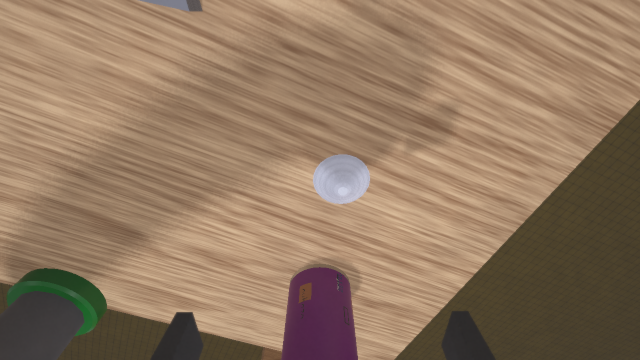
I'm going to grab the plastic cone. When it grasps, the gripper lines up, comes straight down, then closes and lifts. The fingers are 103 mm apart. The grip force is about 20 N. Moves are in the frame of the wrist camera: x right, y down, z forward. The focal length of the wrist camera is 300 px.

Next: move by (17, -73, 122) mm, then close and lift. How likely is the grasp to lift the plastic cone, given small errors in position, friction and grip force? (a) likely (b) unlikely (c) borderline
b
